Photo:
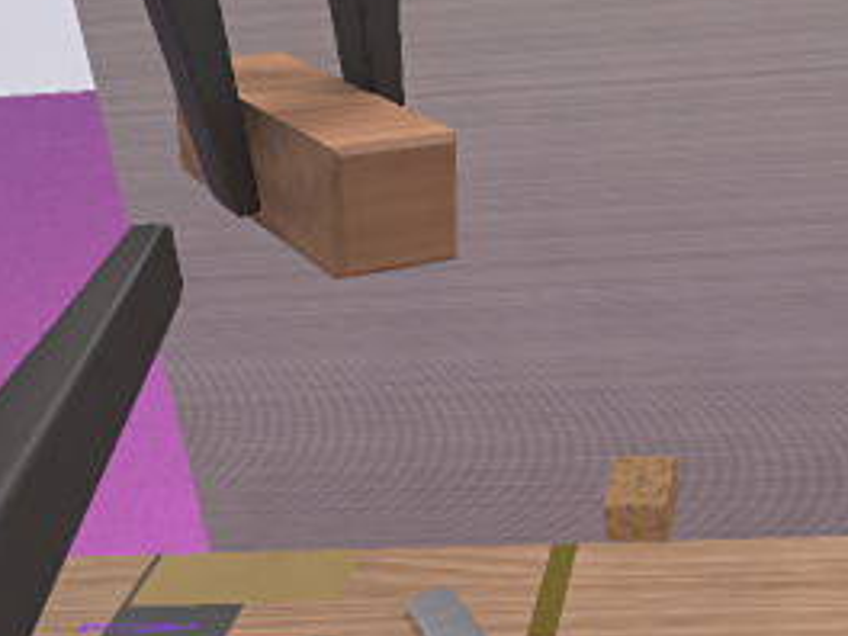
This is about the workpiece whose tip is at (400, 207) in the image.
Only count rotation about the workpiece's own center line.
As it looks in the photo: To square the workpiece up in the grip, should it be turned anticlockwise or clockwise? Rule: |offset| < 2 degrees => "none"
anticlockwise
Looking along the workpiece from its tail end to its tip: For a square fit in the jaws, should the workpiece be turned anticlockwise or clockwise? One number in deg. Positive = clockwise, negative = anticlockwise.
+7.8
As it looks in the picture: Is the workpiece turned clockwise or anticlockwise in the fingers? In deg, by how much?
clockwise, 7.8 degrees
